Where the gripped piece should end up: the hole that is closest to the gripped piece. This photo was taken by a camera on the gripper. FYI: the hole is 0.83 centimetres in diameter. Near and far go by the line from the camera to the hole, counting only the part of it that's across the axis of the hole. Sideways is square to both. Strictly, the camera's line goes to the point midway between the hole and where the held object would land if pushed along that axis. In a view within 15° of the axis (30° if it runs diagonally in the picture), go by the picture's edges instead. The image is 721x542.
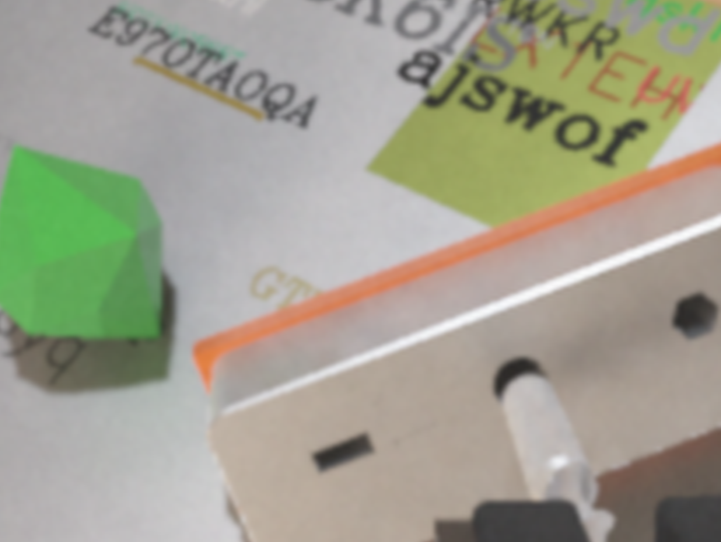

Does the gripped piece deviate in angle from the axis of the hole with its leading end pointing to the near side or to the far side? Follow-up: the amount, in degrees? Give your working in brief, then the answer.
If it were straight, the gripped piece would be seen about 23° from end-on
It's seen about 15° from end-on
Its tail end leans 23 - 15 = 8° to the near side, so its leading end points to the far side
=> far side, 8°
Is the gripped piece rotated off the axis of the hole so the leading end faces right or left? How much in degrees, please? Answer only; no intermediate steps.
right, 2°
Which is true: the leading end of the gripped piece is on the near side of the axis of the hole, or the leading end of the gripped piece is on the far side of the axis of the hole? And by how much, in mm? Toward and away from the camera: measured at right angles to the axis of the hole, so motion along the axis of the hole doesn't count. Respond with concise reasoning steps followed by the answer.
Leading end at (529, 400), hole at (520, 383)
Gap along the axis ≈ 7.7 mm
Pushed straight in, it lands at (519, 381)
Its miss has a component of 2.3 px to the near side
Scale that way ≈ 6.34 px/mm
Offset = 2.3 / 6.34 = 0.4 mm
=> near side, 0.4 mm
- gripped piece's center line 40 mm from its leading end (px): (561, 484)
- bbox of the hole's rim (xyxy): [492, 356, 548, 410]
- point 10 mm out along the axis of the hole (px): (533, 408)
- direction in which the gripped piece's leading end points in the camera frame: [-0.07, -0.15, 0.99]
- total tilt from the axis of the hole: 9°
